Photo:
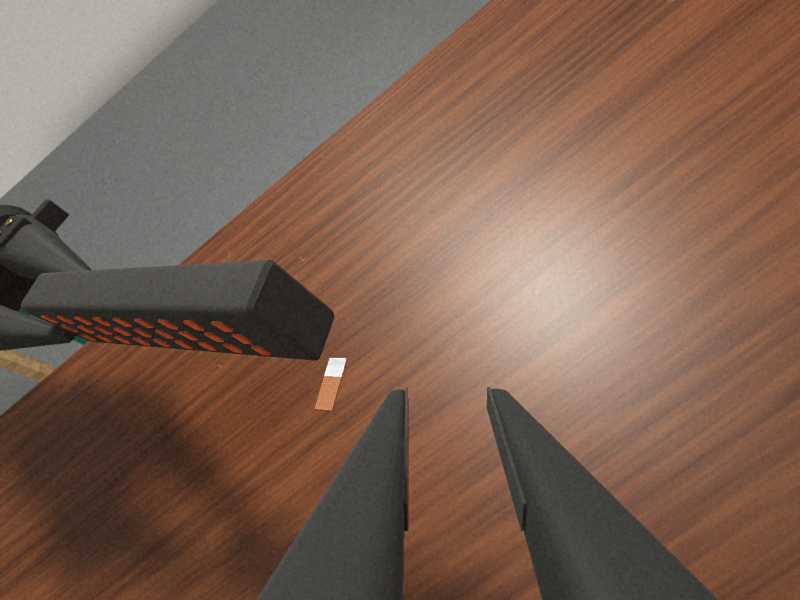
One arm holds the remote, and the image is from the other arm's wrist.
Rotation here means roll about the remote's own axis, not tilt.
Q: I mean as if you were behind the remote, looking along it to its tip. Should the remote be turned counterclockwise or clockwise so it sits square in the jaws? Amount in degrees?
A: Counterclockwise, 5°
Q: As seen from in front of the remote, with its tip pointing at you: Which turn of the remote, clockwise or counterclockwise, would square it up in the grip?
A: Clockwise
